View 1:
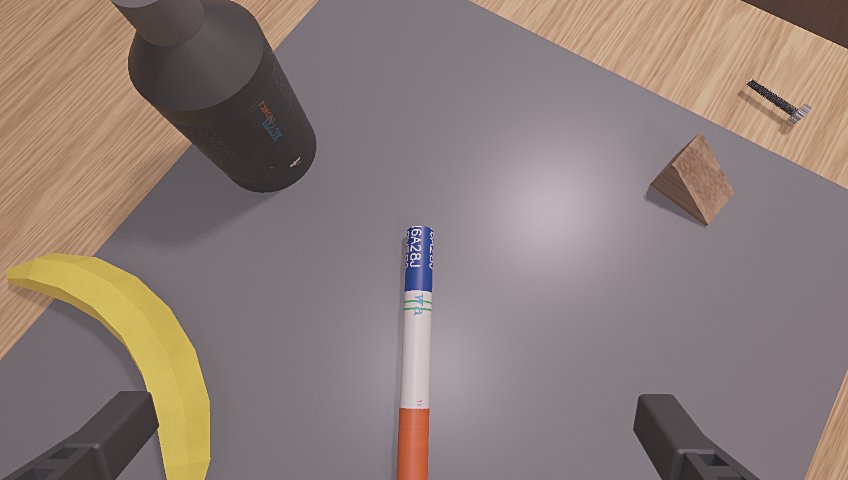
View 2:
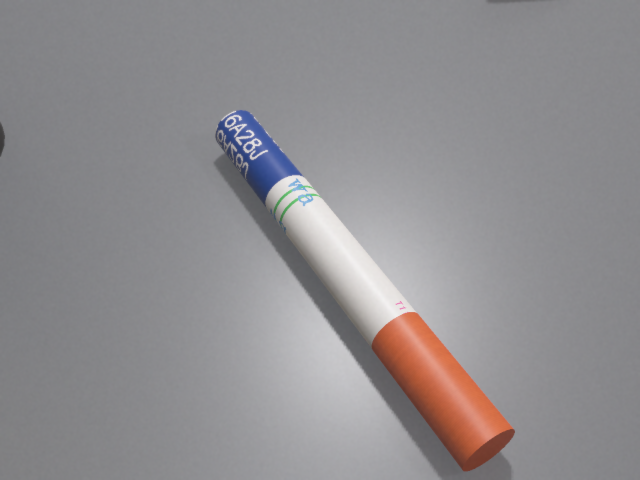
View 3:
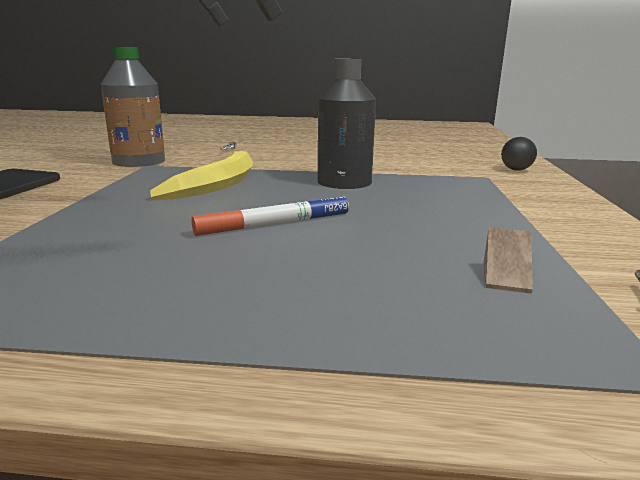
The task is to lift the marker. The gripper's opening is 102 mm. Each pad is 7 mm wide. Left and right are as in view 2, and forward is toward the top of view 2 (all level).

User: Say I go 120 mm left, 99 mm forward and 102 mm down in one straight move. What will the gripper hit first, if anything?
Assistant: The bottle
